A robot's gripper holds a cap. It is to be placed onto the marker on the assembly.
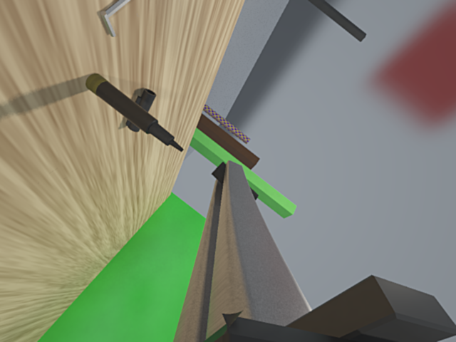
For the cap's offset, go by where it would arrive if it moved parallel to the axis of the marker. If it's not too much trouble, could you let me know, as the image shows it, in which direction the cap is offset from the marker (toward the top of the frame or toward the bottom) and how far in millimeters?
Toward the top of the frame, 5 mm
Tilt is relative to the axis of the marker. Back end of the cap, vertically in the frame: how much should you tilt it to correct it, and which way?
5°, up
